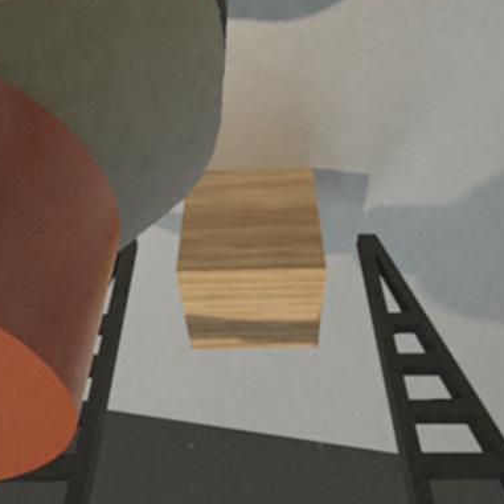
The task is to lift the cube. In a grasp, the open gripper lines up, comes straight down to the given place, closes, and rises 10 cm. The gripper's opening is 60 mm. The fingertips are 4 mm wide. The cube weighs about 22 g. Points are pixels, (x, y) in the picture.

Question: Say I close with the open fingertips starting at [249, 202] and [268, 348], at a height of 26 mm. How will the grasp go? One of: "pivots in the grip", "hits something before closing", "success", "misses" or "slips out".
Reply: success
